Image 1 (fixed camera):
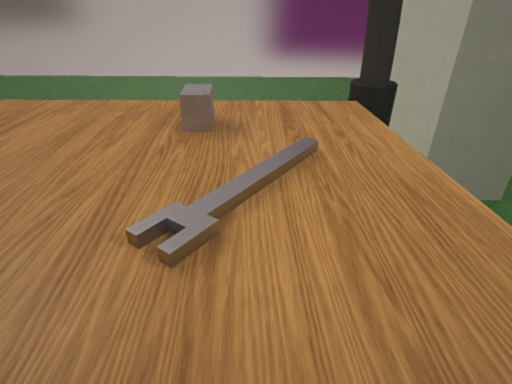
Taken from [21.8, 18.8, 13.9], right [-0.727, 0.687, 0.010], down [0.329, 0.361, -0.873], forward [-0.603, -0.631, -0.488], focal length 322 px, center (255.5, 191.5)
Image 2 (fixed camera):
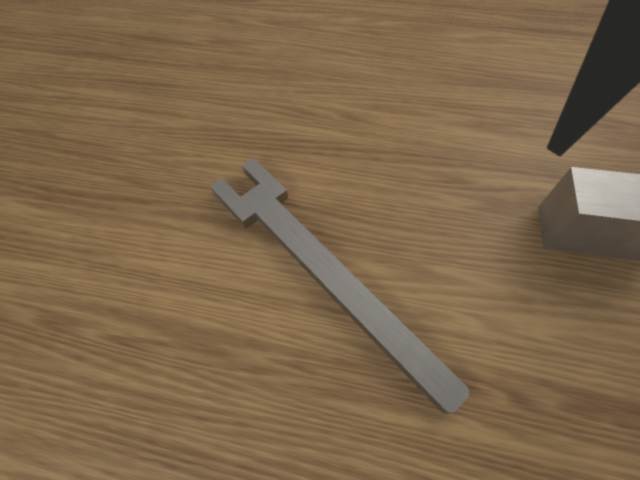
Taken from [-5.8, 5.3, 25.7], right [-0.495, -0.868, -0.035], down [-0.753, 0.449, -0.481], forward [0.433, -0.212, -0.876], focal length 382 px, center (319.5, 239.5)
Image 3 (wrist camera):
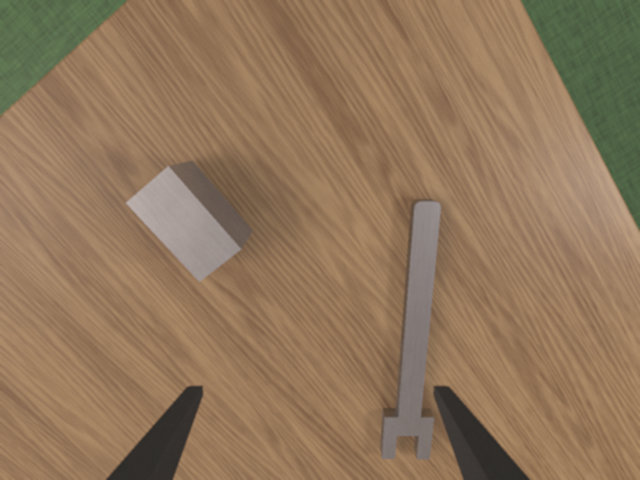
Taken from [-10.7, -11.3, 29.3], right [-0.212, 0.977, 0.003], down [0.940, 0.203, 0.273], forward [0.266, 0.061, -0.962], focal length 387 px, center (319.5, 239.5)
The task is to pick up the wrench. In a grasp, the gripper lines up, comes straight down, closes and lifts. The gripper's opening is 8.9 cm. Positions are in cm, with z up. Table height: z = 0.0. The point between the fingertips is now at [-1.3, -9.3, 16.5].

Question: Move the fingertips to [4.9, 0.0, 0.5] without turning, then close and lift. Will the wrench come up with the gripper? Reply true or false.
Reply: true

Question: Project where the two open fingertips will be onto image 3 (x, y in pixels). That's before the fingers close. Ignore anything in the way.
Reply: [358, 348] and [464, 348]
